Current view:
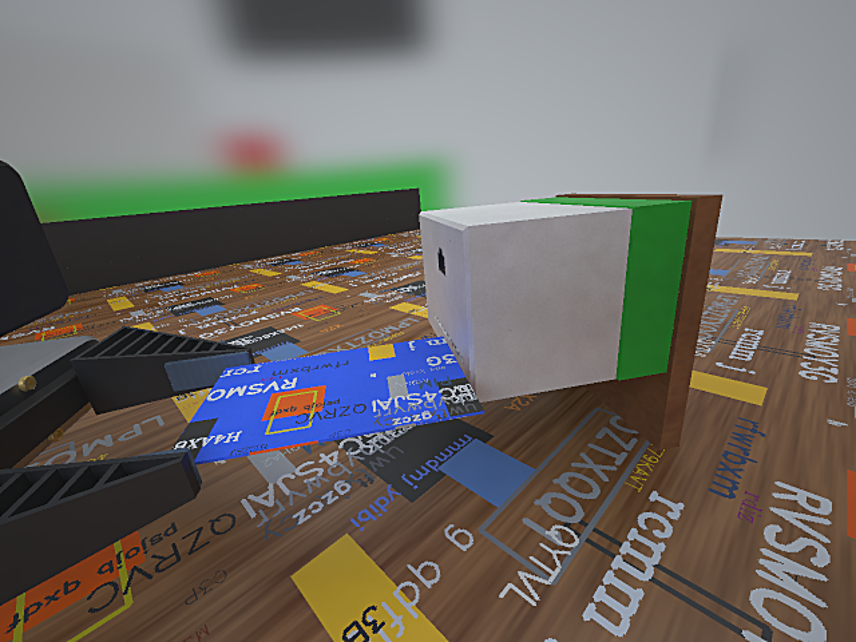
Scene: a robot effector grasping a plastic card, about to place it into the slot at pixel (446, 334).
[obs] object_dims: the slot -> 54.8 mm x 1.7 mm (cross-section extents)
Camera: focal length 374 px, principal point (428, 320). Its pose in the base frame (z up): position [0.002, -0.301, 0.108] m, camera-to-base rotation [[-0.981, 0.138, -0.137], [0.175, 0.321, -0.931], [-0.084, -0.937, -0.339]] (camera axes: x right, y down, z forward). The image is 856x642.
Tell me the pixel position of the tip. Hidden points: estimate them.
(460, 367)
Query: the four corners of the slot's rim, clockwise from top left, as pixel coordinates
(434, 313), (462, 358), (463, 362), (434, 317)
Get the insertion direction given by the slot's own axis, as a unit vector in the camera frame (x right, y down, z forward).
[0.98, -0.14, 0.14]
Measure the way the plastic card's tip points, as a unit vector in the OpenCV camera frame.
[0.98, -0.14, 0.14]
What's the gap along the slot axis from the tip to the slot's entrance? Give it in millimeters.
2 mm
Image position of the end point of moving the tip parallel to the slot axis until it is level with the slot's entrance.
(467, 366)
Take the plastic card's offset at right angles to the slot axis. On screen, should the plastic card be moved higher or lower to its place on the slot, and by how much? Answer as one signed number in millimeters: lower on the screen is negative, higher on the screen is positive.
+13 mm
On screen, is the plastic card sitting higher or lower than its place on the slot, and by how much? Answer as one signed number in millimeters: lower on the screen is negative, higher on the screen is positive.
-13 mm
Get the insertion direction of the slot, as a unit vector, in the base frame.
[-1.00, 0.00, 0.00]
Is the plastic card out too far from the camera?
No
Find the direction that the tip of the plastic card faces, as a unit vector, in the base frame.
[-1.00, 0.00, 0.00]
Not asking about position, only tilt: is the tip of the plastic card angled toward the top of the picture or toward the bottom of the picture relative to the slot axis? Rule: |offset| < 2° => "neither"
neither
